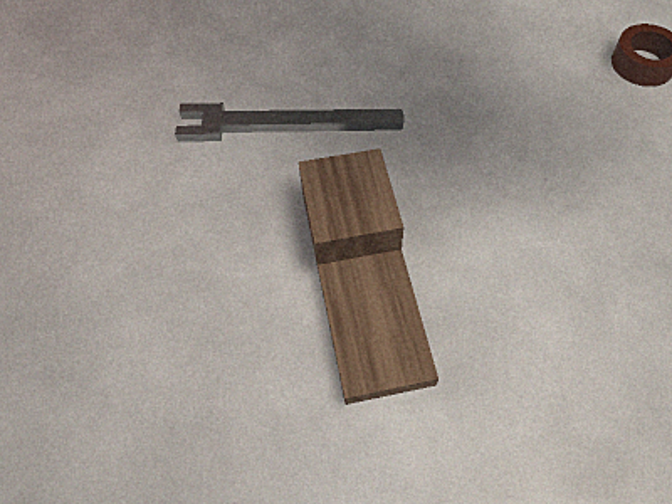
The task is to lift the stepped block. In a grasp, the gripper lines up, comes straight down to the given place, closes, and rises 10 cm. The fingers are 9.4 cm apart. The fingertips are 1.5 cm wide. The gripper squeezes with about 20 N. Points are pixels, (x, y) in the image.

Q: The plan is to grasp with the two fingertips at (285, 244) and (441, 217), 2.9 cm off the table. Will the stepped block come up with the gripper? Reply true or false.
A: true
